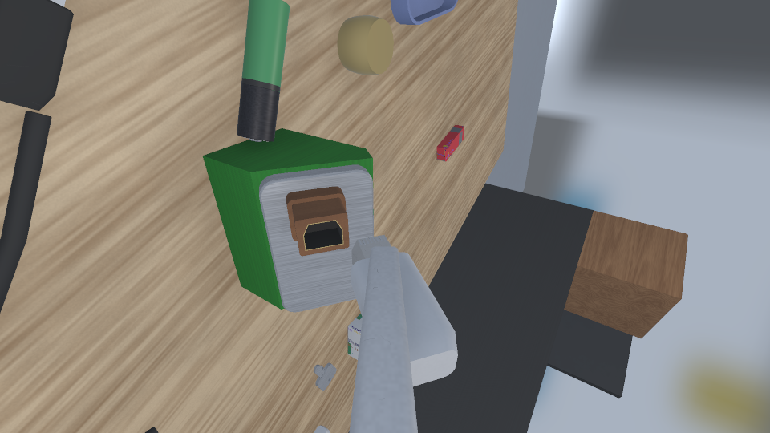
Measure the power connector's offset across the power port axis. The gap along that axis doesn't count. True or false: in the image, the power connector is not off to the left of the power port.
True
